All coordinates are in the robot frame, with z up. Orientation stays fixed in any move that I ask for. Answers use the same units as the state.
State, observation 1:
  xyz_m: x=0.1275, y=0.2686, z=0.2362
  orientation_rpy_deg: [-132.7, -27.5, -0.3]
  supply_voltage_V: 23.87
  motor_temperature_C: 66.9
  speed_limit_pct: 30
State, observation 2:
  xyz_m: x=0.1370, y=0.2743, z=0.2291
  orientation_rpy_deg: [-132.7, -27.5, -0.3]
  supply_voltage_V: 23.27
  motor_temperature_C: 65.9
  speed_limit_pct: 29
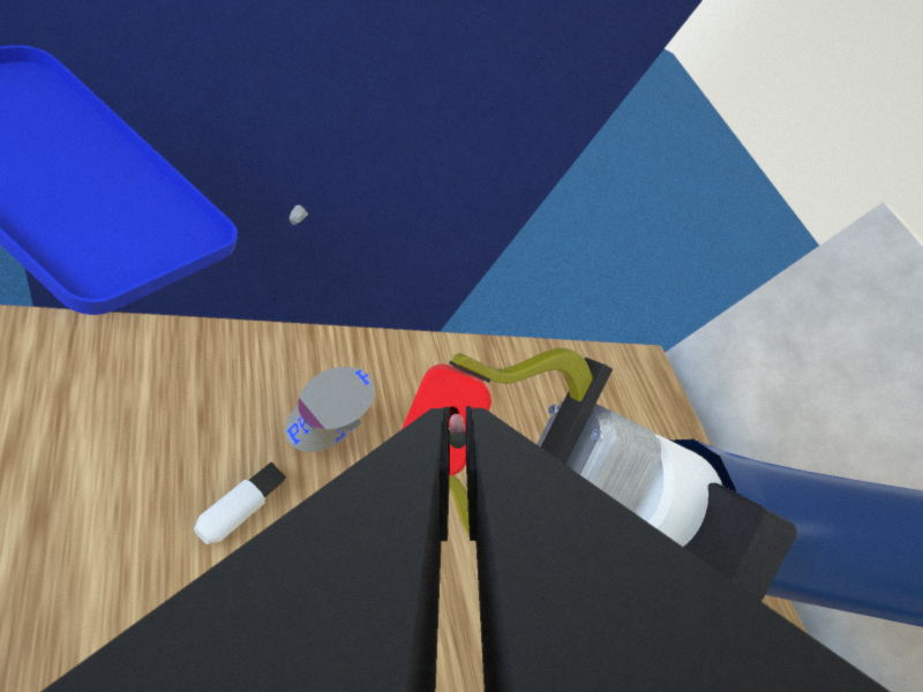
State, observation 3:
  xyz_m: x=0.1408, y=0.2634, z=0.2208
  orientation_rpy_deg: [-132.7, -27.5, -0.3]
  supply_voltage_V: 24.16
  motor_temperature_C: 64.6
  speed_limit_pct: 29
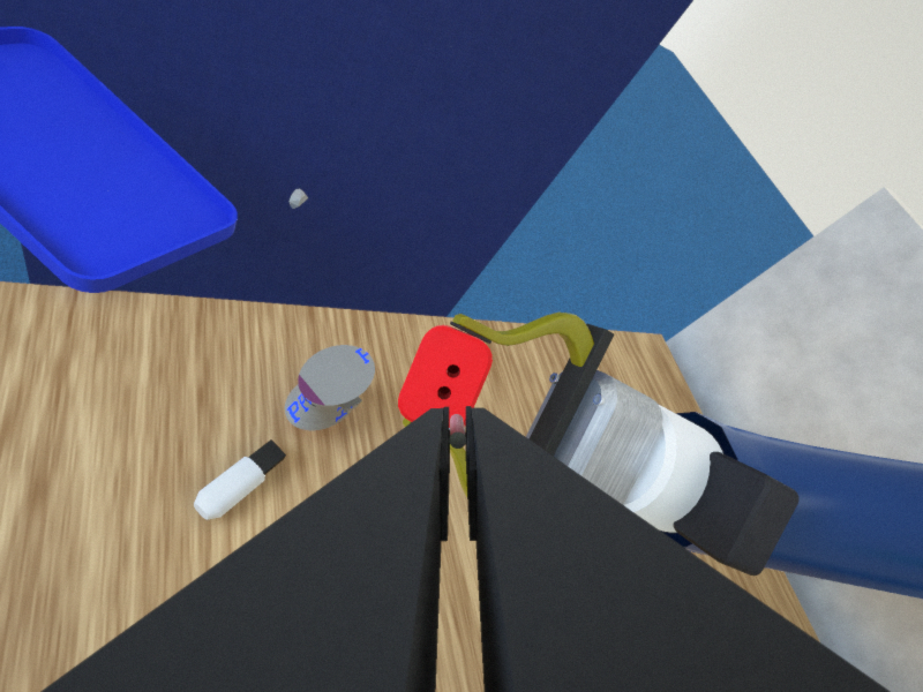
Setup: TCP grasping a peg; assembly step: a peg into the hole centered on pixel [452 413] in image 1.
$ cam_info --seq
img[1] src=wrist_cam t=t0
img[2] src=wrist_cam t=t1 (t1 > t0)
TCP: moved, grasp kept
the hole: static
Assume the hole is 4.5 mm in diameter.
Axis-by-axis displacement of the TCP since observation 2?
x=0.0038, y=-0.0109, z=-0.0083
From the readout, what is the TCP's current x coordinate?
0.1408 m
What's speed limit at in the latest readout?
29%
